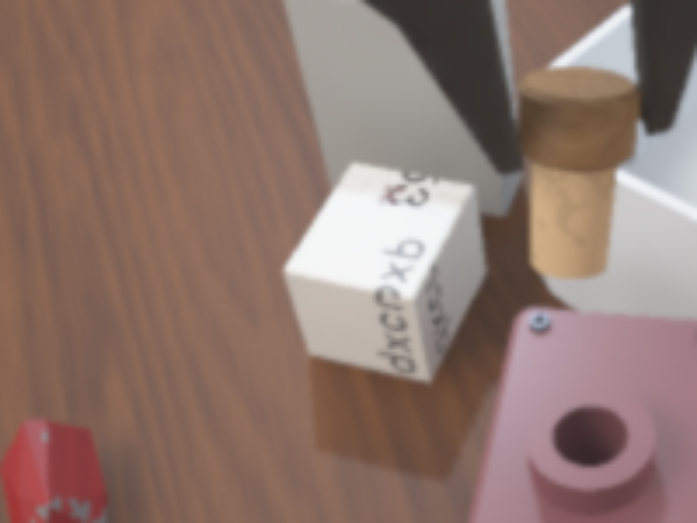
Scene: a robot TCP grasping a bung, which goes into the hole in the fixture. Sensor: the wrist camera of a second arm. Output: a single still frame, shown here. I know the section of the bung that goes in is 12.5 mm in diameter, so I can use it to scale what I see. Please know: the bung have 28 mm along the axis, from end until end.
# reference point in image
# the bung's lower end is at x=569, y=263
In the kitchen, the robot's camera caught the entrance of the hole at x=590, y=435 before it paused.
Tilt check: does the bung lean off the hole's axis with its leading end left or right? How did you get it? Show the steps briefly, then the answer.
Leading end at x=569, y=263
20 mm back along its center line: x=576, y=137
If it were straight, that would be at x=563, y=162
The difference has a component of 14.7 px right
At about 7.01 px/mm, that's 14.7 / 7.01 = 2.1 mm
Its top leans asin(2.1 / 20) = 6° that way, so its leading end points left
Answer: left

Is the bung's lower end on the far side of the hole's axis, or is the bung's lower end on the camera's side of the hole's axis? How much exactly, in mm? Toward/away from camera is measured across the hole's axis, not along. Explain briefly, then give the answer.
Leading end at x=569, y=263, hole at x=590, y=435
Gap along the axis ≈ 33.2 mm
Pushed straight in, it lands at x=577, y=398
Its miss has a component of 37.9 px away from the camera
Scale that way ≈ 4.59 px/mm
Offset = 37.9 / 4.59 = 8.3 mm
Answer: far side, 8.3 mm

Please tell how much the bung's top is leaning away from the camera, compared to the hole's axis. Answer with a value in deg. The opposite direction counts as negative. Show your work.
If it were straight, the bung would be seen about 45° from end-on
It's seen about 65° from end-on
Its top leans 65 - 45 = 20° away from the camera, so its leading end points towards the camera
Answer: +20

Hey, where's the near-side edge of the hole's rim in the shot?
x=591, y=467

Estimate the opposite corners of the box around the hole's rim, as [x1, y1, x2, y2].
[551, 405, 628, 467]

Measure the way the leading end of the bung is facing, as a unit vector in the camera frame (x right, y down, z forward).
[-0.04, 0.85, 0.52]

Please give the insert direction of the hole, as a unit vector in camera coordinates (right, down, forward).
[0.06, 0.62, 0.78]

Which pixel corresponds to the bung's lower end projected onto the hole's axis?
x=583, y=302
